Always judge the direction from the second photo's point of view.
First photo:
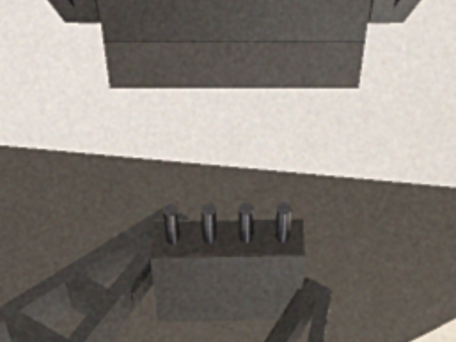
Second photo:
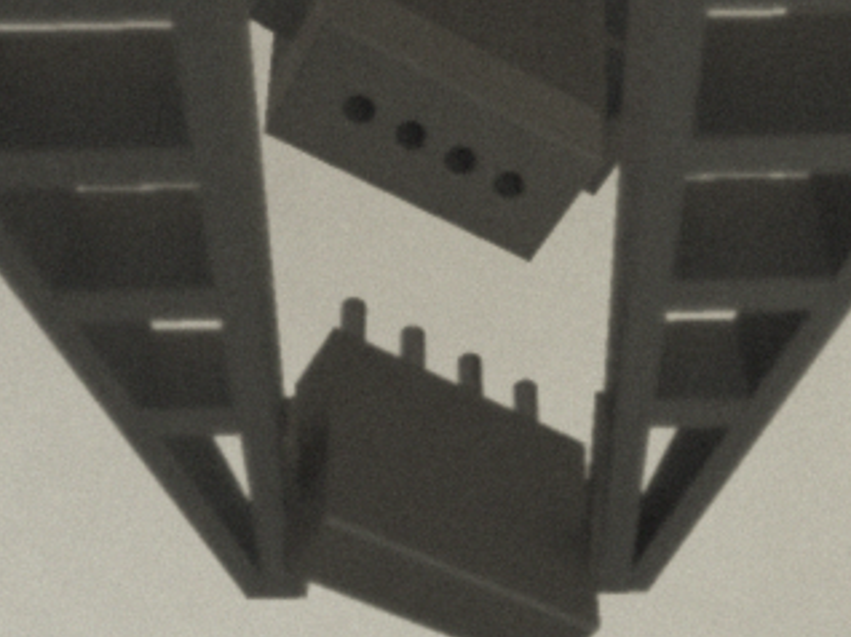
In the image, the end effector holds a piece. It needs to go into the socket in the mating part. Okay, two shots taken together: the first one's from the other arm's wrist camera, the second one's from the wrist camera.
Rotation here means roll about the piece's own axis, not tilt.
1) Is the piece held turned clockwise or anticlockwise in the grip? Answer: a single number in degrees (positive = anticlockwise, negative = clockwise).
-32
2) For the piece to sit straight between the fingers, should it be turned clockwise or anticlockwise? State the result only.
Anticlockwise
